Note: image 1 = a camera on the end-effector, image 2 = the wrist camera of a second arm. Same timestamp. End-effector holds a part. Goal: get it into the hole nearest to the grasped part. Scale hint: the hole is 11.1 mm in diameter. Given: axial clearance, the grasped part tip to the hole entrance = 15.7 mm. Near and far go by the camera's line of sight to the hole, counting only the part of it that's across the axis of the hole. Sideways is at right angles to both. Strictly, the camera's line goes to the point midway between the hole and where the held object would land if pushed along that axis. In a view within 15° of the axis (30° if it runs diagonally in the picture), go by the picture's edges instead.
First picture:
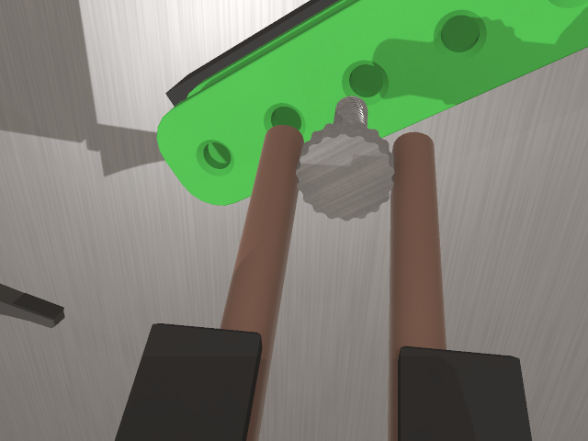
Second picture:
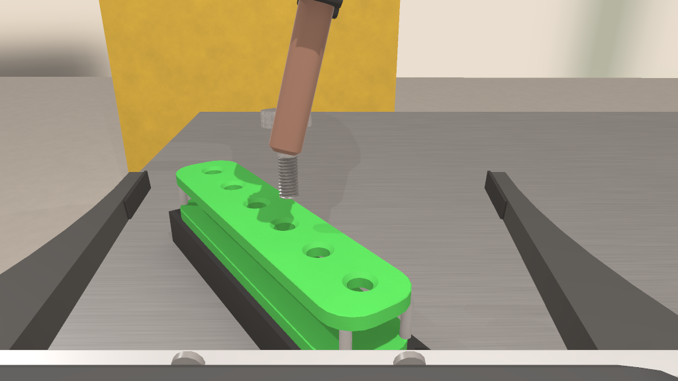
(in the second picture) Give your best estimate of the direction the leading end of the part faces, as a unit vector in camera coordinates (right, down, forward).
[0.01, 0.97, 0.25]
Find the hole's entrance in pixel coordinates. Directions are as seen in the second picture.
(284, 224)
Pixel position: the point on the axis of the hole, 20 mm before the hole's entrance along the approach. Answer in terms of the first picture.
(353, 107)
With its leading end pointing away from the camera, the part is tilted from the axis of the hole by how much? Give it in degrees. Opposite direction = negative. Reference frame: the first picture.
4
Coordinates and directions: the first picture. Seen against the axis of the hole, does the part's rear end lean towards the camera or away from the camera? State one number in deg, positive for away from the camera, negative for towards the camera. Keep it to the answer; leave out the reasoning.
-4
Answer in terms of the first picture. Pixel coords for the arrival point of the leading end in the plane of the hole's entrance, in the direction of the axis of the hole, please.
(360, 91)
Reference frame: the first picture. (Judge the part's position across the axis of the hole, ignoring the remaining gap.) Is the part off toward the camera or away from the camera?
away from the camera
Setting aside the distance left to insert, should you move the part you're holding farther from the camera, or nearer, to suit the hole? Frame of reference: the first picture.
Nearer
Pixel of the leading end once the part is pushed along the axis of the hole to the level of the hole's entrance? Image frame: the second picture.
(290, 224)
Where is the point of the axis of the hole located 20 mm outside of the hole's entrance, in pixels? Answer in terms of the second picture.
(282, 187)
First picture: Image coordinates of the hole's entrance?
(365, 83)
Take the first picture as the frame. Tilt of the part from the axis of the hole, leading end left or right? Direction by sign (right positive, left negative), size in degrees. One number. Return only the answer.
-8
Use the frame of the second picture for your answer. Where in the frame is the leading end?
(289, 196)
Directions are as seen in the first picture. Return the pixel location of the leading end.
(351, 110)
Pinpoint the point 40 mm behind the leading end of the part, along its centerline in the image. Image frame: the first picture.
(345, 173)
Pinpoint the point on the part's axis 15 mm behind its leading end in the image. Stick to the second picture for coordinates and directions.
(288, 167)
